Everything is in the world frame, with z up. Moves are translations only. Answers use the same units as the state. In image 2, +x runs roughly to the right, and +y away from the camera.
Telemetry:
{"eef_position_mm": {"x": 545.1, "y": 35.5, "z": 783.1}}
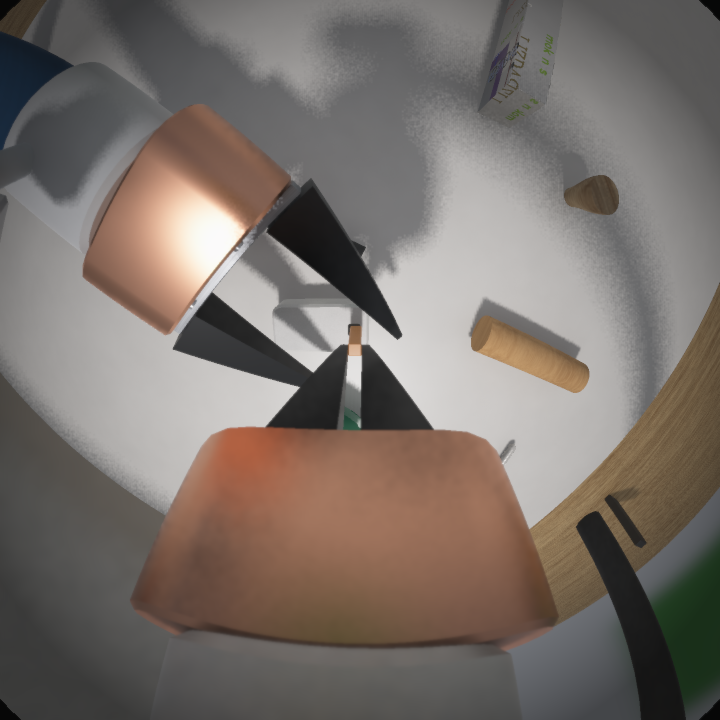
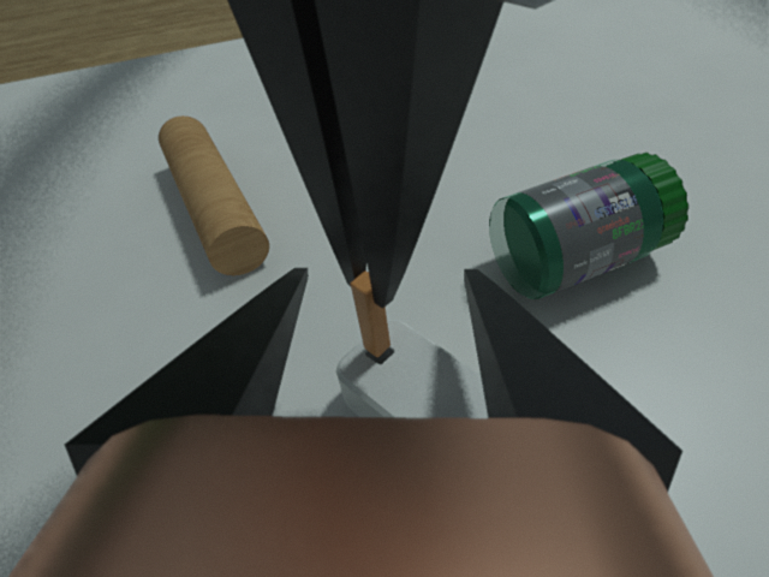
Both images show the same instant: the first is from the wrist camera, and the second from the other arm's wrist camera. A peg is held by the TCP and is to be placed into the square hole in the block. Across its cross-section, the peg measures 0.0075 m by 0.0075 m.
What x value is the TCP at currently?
545.1
